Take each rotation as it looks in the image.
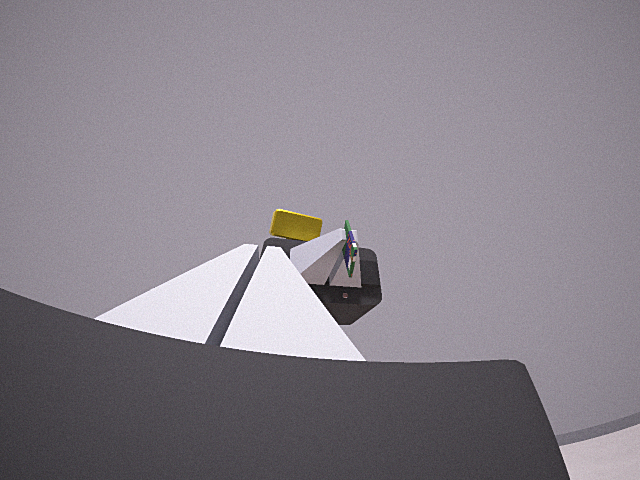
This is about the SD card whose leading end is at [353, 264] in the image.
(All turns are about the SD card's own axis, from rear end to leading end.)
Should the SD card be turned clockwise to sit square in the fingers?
Yes
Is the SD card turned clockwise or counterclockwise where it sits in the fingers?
Counterclockwise
